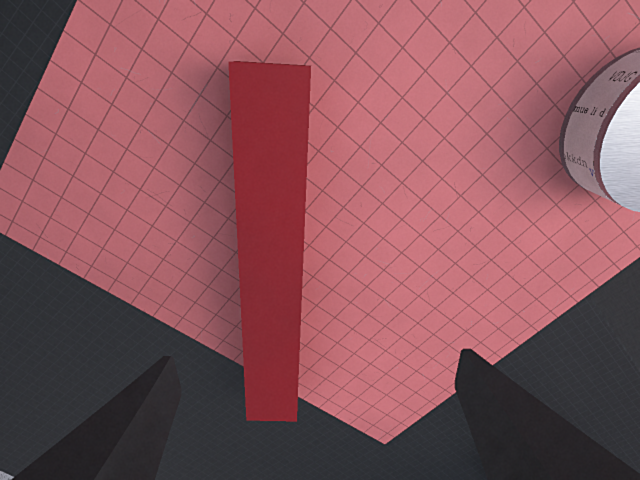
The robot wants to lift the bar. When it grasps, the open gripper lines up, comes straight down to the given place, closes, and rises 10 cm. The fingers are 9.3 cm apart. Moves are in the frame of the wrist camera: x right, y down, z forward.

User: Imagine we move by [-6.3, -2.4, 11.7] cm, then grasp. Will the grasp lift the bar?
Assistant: No.

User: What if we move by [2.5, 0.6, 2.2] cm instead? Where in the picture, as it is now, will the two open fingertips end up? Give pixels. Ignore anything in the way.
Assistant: [264, 367] and [500, 361]

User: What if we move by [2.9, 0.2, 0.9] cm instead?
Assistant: [269, 369] and [529, 363]

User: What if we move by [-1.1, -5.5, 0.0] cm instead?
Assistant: [145, 206] and [425, 200]

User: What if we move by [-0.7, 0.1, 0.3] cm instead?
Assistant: [161, 372] and [434, 365]
